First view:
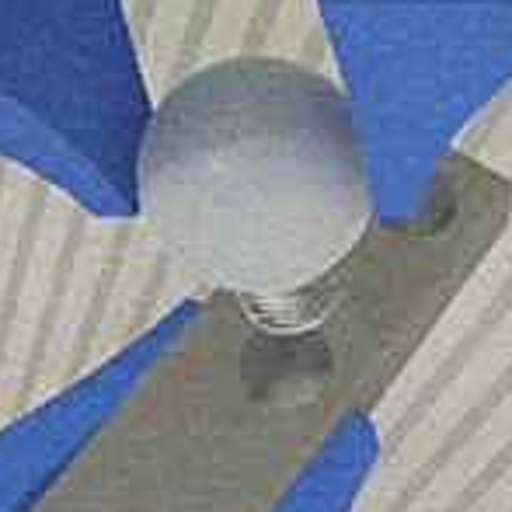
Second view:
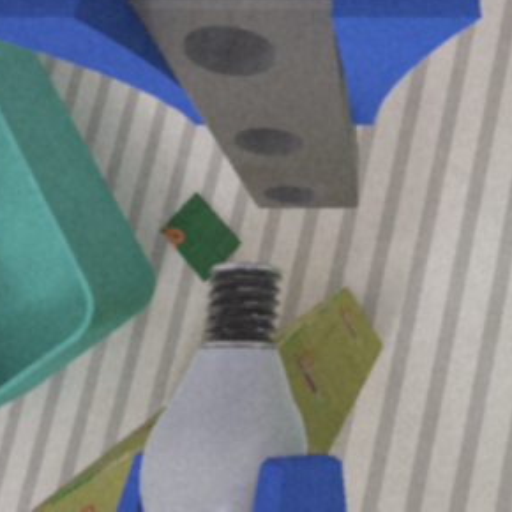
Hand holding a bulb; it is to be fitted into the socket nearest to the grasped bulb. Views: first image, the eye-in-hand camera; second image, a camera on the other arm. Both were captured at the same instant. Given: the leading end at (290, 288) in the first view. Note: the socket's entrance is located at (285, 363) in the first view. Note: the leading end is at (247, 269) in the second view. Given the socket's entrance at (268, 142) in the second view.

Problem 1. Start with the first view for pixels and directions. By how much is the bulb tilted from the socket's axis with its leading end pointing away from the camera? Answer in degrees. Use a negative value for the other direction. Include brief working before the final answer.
If it were straight, the bulb would be seen about 26° from end-on
It's seen about 26° from end-on
Its tail end leans 26 - 26 = 0°
Answer: 0
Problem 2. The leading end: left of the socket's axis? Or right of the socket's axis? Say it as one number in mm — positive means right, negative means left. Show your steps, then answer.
Leading end at (290, 288), socket at (285, 363)
Gap along the axis ≈ 25.0 mm
Pushed straight in, it lands at (308, 356)
Its miss has a component of 24.4 px right
Scale that way ≈ 6.62 px/mm
Offset = 24.4 / 6.62 = 3.7 mm
Answer: 3.7
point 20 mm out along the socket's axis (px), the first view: (268, 311)
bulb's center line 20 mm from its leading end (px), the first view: (270, 217)
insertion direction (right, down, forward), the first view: [-0.01, 0.53, 0.85]
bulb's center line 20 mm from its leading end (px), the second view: (234, 388)
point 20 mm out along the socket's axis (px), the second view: (258, 239)
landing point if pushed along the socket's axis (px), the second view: (260, 148)
